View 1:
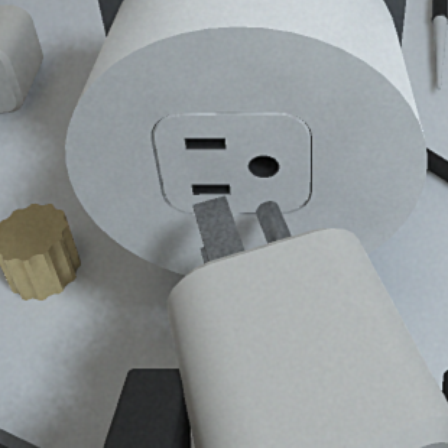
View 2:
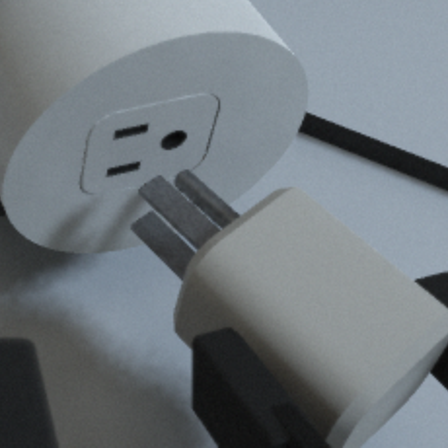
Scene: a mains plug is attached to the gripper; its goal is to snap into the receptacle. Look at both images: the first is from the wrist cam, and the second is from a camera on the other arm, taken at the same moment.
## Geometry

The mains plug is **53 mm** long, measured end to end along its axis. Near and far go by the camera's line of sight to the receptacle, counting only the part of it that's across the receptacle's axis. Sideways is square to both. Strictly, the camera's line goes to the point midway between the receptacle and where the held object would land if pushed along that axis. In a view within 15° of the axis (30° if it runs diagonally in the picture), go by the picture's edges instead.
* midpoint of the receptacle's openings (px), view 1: (234, 167)
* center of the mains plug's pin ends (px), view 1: (237, 216)
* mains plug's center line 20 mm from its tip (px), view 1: (269, 302)
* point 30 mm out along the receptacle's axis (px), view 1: (220, 304)
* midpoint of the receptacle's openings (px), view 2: (149, 145)
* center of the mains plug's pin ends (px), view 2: (161, 189)
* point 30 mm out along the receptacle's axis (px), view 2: (223, 270)
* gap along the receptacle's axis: 6 mm
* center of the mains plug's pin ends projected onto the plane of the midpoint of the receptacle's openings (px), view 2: (147, 165)
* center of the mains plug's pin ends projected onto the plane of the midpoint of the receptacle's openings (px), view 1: (240, 191)
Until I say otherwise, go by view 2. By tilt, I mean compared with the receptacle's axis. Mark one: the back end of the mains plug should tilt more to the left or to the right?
left
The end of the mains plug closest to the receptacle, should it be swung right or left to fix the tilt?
It should be swung right.
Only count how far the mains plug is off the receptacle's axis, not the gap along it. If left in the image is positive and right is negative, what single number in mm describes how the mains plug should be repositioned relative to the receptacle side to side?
-3 mm
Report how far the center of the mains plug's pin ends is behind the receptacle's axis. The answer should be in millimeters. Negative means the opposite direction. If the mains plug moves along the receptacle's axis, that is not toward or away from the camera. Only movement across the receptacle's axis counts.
7
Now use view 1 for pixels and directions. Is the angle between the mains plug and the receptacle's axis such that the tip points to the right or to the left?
left
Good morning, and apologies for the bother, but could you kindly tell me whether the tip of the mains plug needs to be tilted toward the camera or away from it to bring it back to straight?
Toward
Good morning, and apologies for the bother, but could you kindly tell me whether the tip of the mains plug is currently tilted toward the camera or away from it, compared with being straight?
Away
